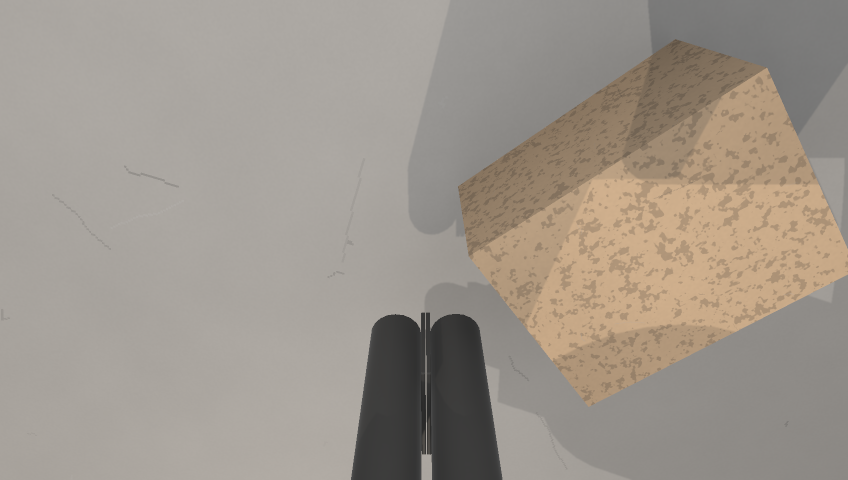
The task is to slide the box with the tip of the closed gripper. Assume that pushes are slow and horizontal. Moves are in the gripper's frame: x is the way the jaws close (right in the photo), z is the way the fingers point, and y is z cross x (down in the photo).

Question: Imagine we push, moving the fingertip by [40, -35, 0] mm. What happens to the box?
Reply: It slides, and turns clockwise by about 15° (seen from above).
